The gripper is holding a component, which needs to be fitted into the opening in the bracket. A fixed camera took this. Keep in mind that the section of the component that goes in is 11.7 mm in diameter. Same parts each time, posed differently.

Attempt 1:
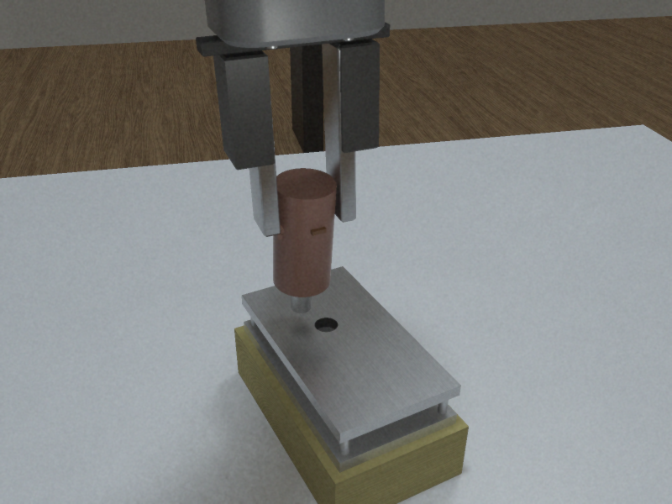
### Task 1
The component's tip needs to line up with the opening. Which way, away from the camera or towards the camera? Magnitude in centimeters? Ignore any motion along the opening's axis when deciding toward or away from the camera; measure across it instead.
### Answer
towards, 0.61 cm
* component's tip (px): [300, 307]
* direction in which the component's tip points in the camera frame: [-0.06, 0.81, 0.58]

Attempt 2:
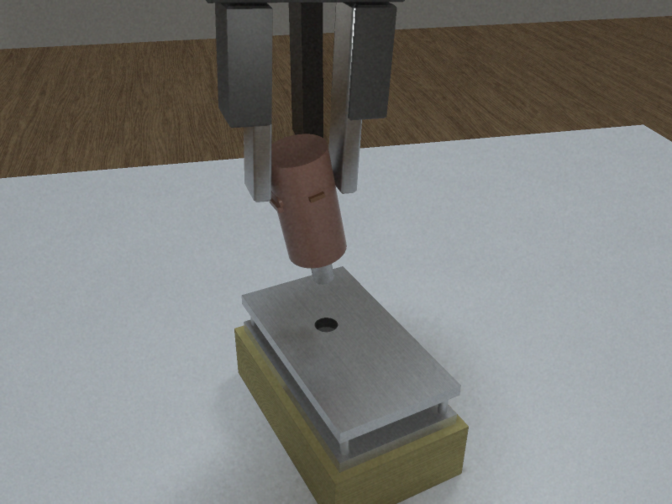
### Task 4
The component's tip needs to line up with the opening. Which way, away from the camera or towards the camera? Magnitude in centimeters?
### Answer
towards, 0.44 cm
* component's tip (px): [323, 277]
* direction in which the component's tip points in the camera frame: [0.16, 0.78, 0.60]

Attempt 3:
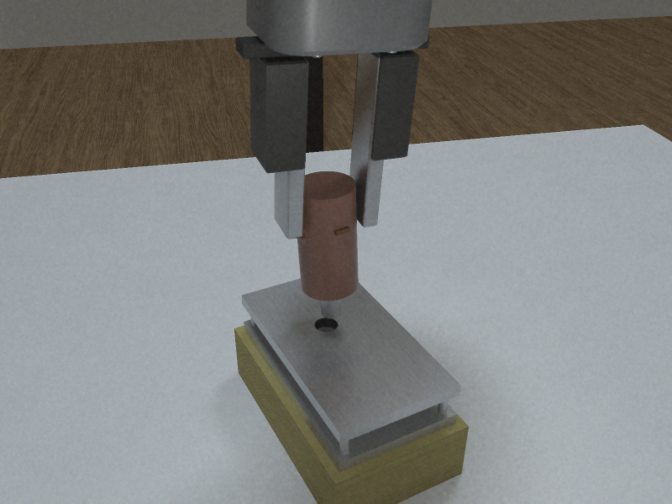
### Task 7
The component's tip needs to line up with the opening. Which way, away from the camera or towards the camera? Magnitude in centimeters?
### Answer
towards, 0.20 cm
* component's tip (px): [331, 312]
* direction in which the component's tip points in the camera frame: [0.04, 0.84, 0.54]

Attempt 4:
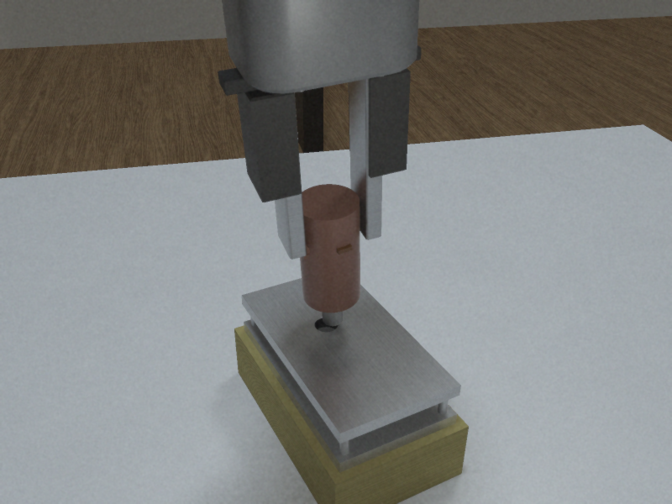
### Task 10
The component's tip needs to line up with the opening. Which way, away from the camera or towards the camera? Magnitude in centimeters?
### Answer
towards, 0.11 cm
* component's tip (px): [332, 319]
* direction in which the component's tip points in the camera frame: [0.03, 0.78, 0.62]

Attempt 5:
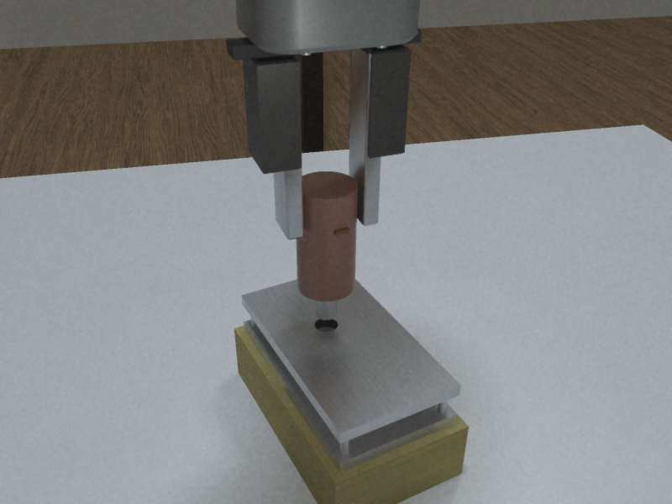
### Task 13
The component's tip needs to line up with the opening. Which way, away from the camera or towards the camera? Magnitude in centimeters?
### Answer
0.00 cm
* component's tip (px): [326, 314]
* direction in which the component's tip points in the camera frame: [-0.01, 0.85, 0.53]

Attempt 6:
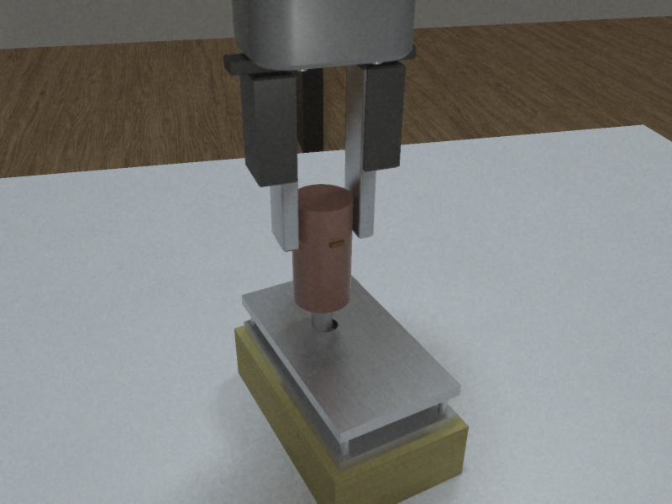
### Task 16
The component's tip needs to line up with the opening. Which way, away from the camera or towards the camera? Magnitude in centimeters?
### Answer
away, 0.09 cm
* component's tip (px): [322, 325]
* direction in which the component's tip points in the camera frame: [-0.01, 0.86, 0.51]

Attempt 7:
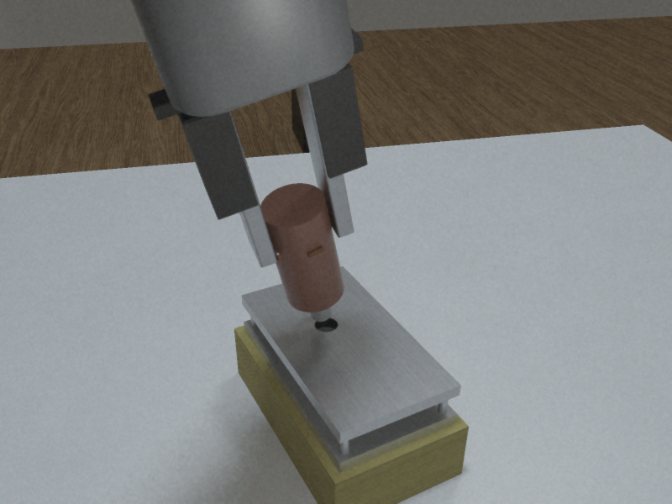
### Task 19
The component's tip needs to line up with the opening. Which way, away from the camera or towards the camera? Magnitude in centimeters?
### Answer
away, 0.32 cm
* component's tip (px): [321, 313]
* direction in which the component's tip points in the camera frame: [0.16, 0.71, 0.69]

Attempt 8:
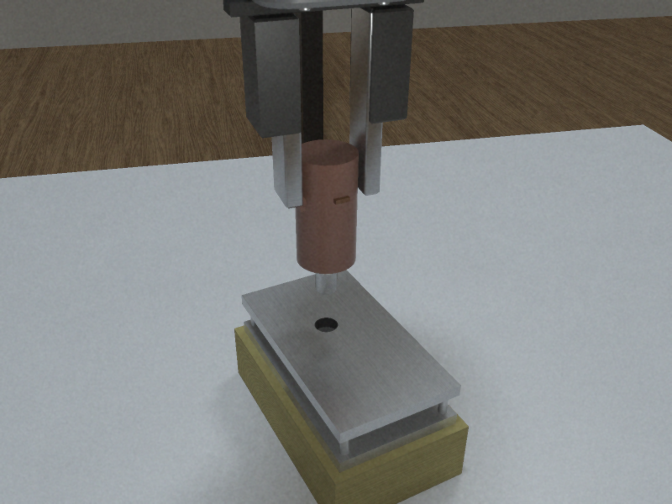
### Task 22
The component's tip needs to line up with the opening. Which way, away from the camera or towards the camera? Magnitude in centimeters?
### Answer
away, 0.02 cm
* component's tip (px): [326, 288]
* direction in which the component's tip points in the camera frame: [-0.01, 0.85, 0.53]
